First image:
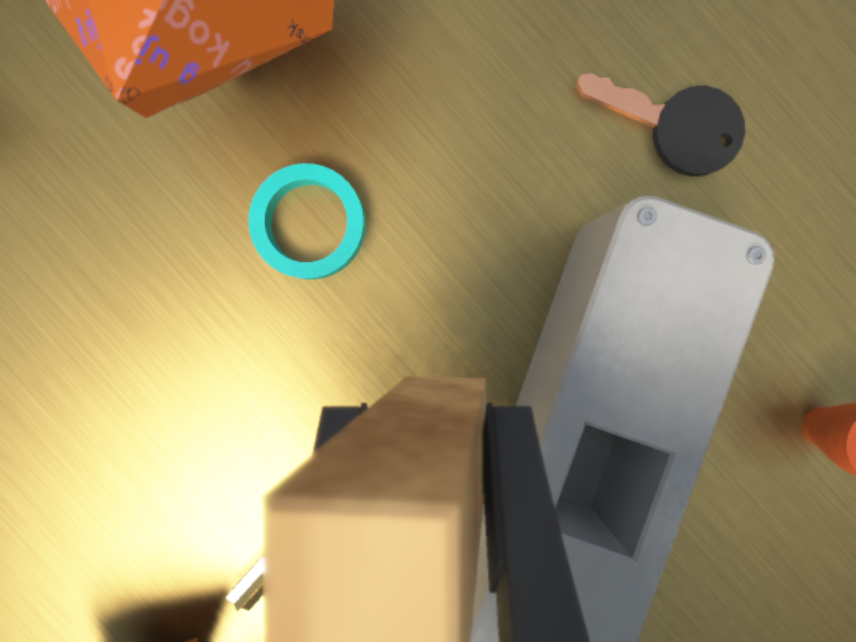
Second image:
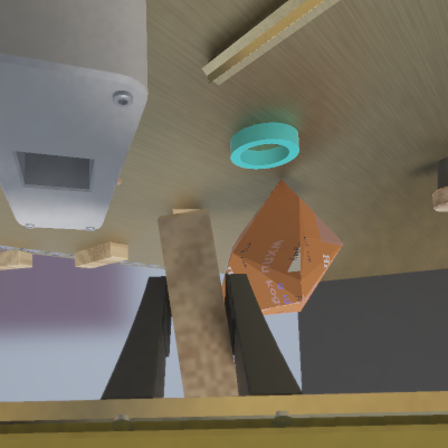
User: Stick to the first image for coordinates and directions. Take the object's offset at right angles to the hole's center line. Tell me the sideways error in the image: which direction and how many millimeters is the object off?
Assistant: Left, 38.5 mm
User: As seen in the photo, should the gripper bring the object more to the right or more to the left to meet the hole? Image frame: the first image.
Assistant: It should bring it more to the right.
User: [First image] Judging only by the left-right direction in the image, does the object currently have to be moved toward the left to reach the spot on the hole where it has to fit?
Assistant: No
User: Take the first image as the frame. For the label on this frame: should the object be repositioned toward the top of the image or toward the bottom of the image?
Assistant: Bottom
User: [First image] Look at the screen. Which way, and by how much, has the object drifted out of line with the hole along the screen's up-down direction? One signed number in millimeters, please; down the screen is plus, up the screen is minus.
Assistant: -17.4 mm
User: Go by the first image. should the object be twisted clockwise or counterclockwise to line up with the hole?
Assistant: clockwise
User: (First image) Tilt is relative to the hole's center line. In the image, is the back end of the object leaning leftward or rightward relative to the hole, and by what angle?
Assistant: Leftward, 7°
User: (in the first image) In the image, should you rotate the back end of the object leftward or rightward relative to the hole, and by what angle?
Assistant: Rightward, 7°
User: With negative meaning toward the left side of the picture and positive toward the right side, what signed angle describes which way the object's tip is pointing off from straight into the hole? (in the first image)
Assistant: +7°
